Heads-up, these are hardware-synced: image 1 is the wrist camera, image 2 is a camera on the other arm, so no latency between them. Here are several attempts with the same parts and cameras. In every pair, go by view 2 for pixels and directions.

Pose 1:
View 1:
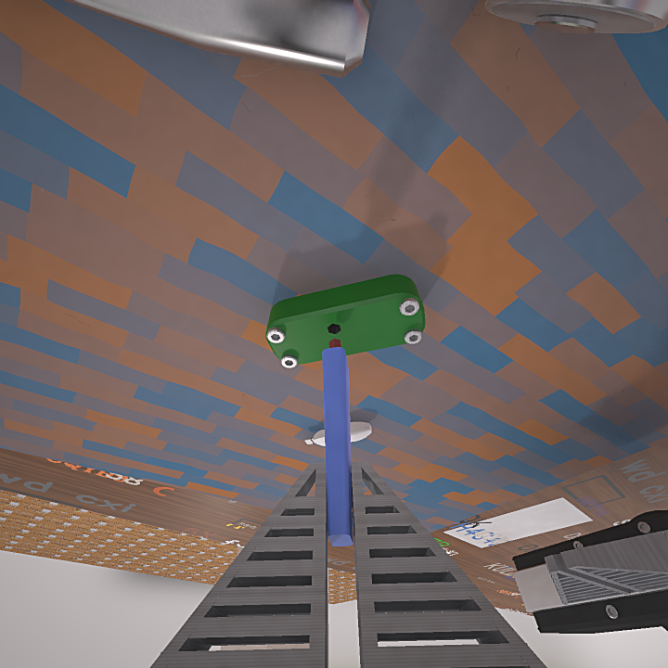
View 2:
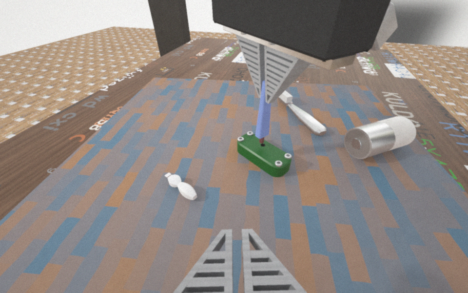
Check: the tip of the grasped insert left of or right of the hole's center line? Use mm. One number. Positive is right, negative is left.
-1.8
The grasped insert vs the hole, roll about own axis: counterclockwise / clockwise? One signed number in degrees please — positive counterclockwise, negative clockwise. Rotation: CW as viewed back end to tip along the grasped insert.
-6
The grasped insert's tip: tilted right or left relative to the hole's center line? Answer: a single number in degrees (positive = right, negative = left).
0
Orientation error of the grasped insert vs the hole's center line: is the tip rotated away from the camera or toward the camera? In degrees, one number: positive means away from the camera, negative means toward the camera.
0
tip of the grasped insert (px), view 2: (261, 142)

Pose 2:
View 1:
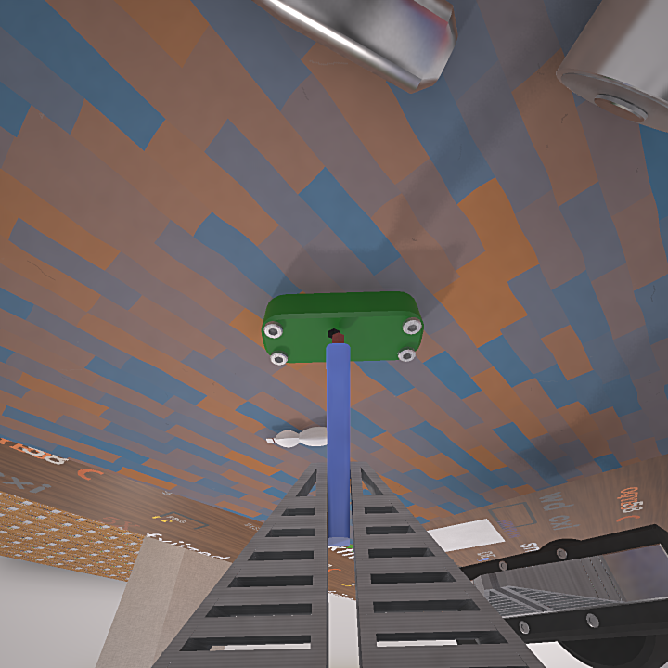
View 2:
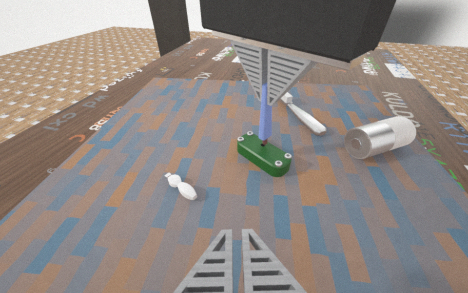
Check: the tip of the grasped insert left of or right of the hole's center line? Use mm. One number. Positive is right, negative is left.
1.8
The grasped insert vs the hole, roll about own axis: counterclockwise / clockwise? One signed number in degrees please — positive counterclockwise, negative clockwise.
0
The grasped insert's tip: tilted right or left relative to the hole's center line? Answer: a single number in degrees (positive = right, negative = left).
3
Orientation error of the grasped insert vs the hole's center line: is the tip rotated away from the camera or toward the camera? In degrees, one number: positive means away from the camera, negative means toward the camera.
2
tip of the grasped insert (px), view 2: (264, 143)
